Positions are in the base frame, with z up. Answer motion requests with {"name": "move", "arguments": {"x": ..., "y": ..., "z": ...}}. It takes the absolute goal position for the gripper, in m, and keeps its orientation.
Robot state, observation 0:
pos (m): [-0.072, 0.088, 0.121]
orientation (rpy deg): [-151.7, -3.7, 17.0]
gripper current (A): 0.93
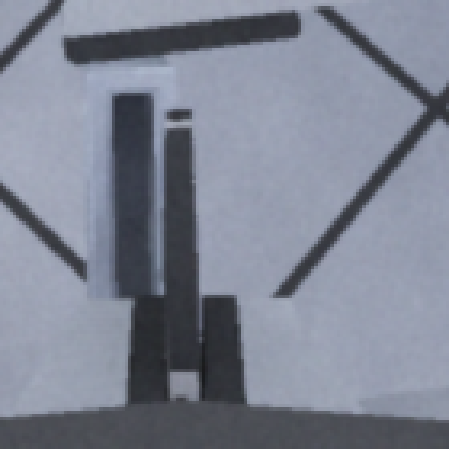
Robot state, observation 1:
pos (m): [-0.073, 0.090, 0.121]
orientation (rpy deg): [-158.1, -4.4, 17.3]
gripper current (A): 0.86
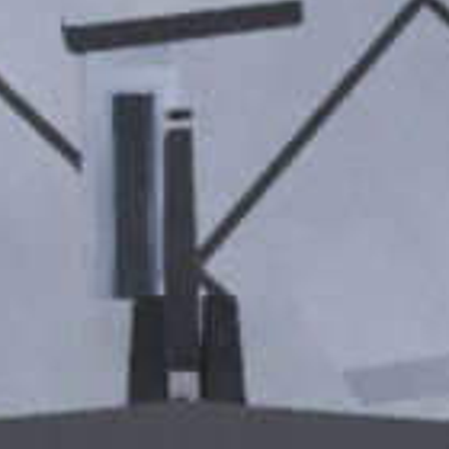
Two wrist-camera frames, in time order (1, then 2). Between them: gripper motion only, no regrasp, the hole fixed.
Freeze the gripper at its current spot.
{"name": "move", "arguments": {"x": -0.073, "y": 0.090, "z": 0.121}}

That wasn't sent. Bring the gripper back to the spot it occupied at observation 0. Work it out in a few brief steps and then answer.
Now at [-0.073, 0.090, 0.121]
Move by [0.001, -0.002, 0.000]
x: -0.073 + 0.001 = -0.072
y: 0.090 - 0.002 = 0.088
z: 0.121 + 0.000 = 0.121
Answer: {"name": "move", "arguments": {"x": -0.072, "y": 0.088, "z": 0.121}}
